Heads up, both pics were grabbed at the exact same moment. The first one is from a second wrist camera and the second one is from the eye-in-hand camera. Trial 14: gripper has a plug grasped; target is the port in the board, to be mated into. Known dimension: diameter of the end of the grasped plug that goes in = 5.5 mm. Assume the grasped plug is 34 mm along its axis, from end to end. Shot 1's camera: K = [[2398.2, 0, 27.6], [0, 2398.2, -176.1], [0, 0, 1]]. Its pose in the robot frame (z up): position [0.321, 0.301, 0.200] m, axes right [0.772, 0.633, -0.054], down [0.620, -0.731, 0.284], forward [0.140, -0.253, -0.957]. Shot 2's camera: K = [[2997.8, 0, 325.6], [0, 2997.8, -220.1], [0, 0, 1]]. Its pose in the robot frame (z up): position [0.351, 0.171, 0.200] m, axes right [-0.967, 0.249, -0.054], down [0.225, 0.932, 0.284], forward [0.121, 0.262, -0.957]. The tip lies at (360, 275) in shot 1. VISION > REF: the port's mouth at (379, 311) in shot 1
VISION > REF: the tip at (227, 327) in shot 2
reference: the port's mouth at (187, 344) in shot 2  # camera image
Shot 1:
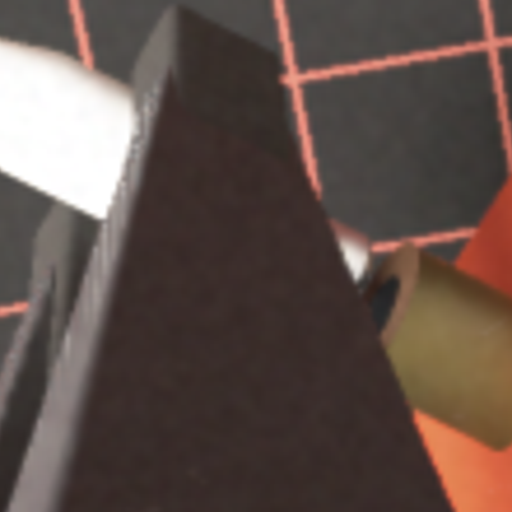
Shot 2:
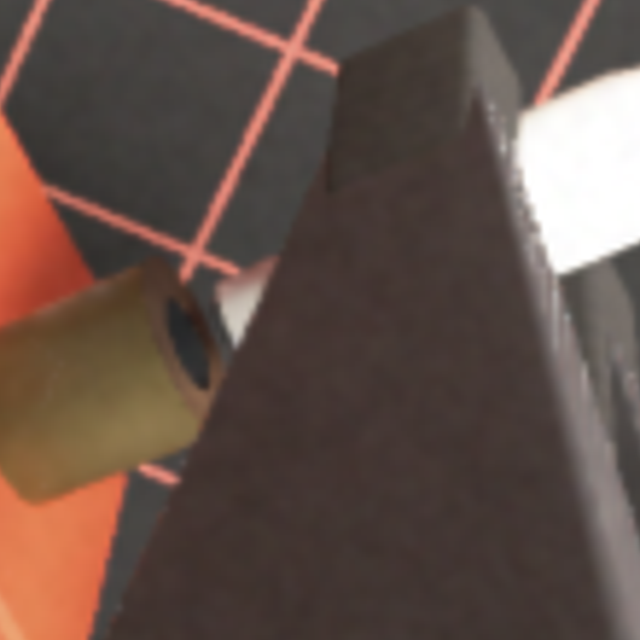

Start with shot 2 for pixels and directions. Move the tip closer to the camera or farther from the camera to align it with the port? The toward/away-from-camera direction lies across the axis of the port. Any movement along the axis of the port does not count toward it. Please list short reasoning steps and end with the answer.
Shot 2: tip at (227, 327), port at (187, 344)
Shot 1: tip at (360, 275), port at (379, 311)
Let g be the gap along the axis, d the offset away from shot 2's camera, and s the offset downward in shot 2
s ≈ 0.0 mm
In shot 2 it looks 2.6 mm out along the axis: 0.96 g + 0.29 d = 2.6
In shot 1 it looks -1.8 mm across the axis (down is positive): -0.71 d - 0.7 s = -1.8
Solving: g = 1.9 mm, d = 2.5 mm
Answer: Closer
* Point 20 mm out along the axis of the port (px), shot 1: (139, 191)
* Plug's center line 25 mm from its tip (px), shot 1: (61, 125)
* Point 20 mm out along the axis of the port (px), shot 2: (492, 213)
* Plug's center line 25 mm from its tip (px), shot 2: (607, 163)
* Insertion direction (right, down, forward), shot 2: [-0.89, 0.41, 0.17]
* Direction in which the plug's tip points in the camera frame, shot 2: [-0.89, 0.41, 0.17]
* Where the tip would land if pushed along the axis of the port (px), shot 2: (198, 340)
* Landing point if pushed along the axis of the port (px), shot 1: (383, 286)
